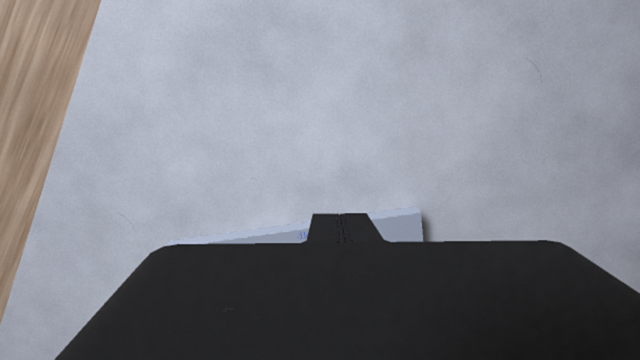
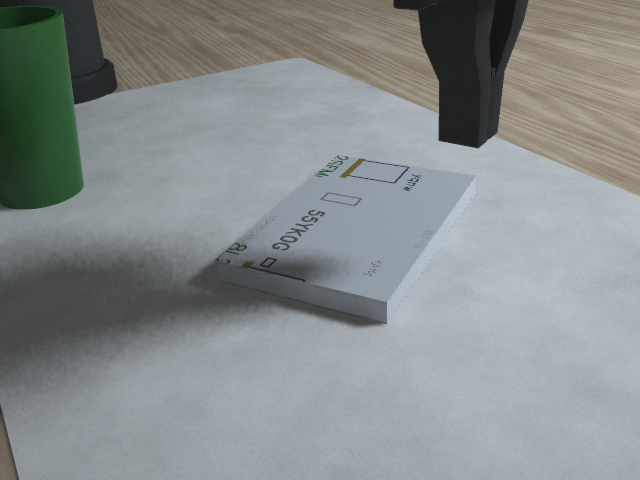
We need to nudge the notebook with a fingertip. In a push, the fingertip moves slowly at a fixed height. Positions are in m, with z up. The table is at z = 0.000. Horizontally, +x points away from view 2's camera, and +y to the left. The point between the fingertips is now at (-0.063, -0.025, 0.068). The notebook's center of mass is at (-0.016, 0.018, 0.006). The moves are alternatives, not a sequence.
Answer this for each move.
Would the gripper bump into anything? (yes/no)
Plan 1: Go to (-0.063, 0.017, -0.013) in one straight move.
yes
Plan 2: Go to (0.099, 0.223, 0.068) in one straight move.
yes
